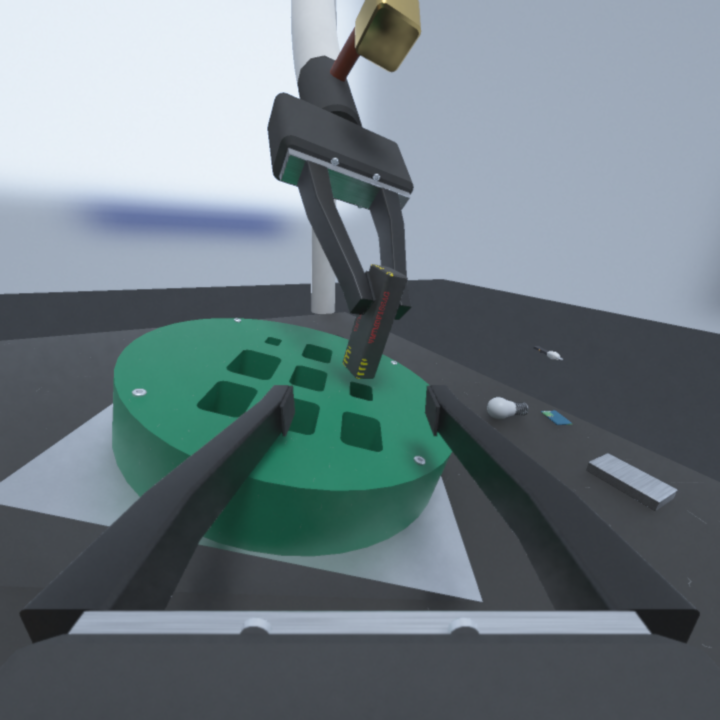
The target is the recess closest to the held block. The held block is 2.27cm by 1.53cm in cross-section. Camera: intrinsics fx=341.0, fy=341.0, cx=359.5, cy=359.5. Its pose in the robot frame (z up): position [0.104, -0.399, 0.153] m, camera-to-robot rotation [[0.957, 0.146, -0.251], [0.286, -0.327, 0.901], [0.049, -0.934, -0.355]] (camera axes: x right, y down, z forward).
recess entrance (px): [361, 391]
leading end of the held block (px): [357, 370]
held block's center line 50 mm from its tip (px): [380, 299]
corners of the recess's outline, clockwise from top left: [350, 380], [372, 386], [373, 402], [349, 395]
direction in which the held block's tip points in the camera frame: [-0.27, 0.88, 0.39]
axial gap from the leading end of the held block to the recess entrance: 12.4 mm
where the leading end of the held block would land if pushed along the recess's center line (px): [352, 387]
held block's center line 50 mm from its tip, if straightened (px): [380, 298]

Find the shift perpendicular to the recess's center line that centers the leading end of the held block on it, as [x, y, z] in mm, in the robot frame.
[6.2, -0.7, -1.4]

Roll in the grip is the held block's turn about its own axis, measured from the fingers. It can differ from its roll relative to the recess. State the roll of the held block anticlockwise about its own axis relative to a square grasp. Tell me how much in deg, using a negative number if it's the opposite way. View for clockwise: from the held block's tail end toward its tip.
4.2

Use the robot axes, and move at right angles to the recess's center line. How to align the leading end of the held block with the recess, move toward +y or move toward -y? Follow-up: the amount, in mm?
-y, 0.7 mm

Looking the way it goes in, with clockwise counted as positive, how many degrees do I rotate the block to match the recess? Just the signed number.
+30.2

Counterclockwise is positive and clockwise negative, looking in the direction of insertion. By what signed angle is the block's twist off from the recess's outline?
+30.2°

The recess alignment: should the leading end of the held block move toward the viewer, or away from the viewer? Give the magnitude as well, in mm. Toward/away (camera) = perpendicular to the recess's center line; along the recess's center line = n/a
toward, 1.7 mm

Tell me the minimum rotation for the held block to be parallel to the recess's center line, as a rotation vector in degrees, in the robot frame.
[-3, -1, 1]

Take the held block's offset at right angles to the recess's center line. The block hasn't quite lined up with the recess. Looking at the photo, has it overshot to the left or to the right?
It has overshot to the left.

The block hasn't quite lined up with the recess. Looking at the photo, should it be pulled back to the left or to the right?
It should be pulled back to the right.

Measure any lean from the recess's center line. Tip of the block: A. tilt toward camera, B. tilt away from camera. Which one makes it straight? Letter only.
A

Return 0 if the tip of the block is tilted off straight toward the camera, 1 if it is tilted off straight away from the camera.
1
